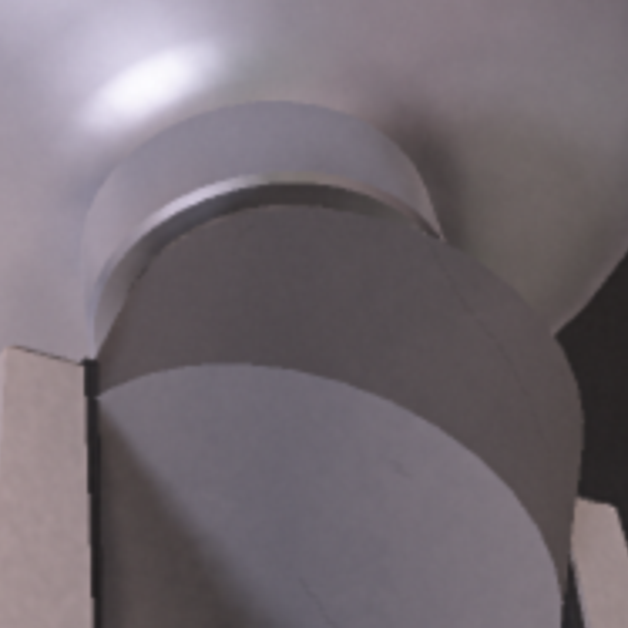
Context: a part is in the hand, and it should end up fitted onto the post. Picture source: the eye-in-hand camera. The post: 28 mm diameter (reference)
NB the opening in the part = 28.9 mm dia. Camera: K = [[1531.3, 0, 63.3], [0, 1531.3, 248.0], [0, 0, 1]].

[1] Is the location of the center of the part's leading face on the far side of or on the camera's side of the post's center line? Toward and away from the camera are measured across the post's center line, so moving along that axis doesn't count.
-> camera's side
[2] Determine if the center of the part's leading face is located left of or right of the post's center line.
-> right
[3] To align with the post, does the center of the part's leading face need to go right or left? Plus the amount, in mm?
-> left, 3.1 mm
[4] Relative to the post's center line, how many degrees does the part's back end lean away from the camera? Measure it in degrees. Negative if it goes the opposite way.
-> -9
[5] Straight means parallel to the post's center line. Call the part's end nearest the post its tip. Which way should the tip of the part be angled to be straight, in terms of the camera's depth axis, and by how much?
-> Toward the camera, 9°
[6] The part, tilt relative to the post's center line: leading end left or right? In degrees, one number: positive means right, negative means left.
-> 20
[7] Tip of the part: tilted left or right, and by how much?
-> Right by 20°
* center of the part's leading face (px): [336, 405]
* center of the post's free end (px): [271, 325]
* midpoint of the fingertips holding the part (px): [300, 449]
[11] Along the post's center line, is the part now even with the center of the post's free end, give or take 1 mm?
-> no
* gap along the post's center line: 12.8 mm
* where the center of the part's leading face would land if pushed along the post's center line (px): [305, 280]
